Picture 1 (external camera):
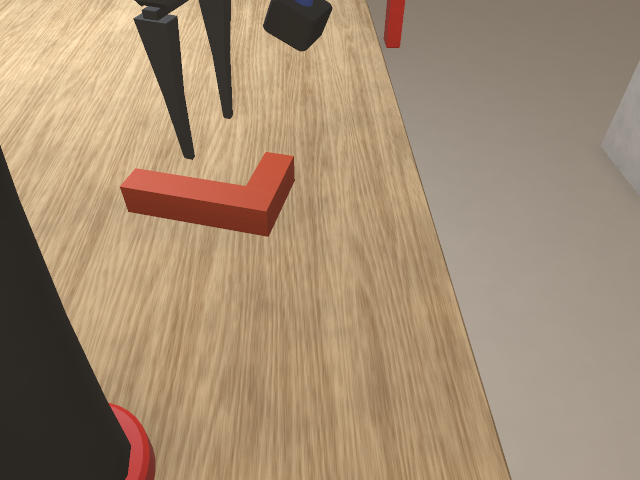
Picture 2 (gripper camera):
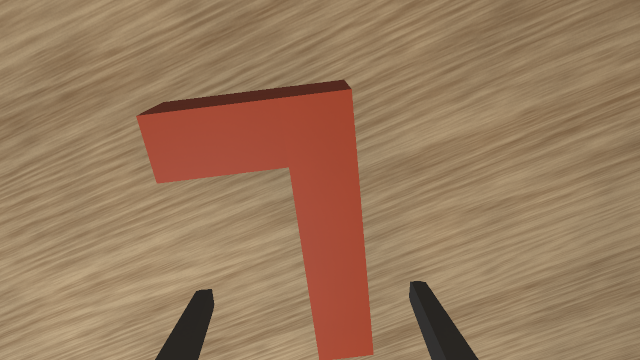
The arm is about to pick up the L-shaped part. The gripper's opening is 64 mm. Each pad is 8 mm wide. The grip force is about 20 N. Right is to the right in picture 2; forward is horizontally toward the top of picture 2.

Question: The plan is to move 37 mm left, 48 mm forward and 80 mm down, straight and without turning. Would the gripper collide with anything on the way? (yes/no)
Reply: yes

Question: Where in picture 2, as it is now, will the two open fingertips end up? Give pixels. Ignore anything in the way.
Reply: (160, 104) and (296, 100)
